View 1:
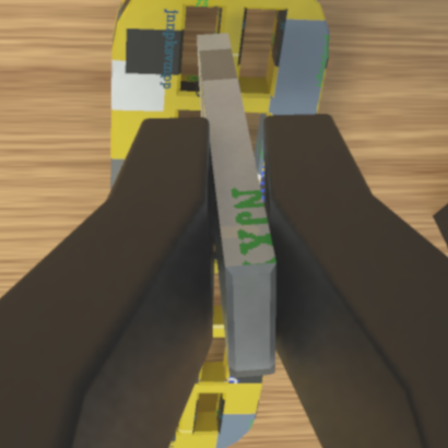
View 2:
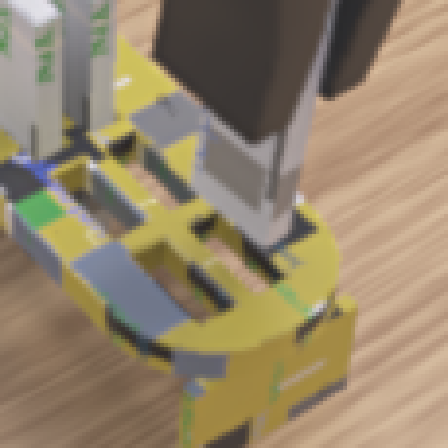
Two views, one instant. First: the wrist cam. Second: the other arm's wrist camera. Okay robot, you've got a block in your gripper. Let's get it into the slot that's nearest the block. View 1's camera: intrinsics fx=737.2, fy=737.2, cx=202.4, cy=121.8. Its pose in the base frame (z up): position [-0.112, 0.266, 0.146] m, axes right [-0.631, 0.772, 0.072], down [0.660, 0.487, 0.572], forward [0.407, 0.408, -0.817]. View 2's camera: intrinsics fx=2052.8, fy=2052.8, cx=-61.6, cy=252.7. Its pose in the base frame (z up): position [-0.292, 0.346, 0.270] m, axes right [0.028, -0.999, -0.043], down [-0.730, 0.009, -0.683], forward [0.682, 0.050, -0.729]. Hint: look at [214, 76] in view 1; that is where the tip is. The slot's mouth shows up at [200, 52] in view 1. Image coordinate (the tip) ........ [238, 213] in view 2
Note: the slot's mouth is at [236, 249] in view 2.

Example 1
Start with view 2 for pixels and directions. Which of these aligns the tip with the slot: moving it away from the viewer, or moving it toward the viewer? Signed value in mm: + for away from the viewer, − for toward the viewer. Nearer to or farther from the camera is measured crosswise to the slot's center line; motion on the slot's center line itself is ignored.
1.9

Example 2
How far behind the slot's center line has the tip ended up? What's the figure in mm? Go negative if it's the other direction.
-1.9

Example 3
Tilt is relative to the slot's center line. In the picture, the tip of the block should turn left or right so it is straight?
right

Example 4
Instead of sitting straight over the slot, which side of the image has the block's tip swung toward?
Left

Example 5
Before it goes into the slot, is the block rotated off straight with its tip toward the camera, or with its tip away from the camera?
It's rotated with its tip away from the camera.

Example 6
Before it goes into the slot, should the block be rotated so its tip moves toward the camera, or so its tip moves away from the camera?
It should be rotated so its tip moves toward the camera.

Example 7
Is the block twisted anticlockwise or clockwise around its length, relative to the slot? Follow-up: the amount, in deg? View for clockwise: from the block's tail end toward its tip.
7° anticlockwise

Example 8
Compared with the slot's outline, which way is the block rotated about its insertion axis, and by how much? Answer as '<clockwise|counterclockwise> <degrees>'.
counterclockwise 7
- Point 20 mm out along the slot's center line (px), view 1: [209, 113]
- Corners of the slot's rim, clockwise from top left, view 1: [186, 7], [222, 9], [214, 94], [179, 93]
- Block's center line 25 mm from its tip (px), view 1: [226, 158]
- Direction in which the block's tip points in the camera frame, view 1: [-0.06, -0.52, 0.85]
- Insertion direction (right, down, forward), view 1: [-0.07, -0.57, 0.82]
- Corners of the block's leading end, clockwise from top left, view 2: [195, 191], [212, 179], [281, 235], [264, 247]
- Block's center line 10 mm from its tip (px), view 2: [245, 169]
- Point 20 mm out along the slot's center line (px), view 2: [245, 160]
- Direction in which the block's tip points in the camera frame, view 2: [-0.01, 0.65, 0.76]
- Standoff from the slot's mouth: 10.3 mm
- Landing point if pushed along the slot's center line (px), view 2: [234, 257]
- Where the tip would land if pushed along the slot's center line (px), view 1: [209, 47]
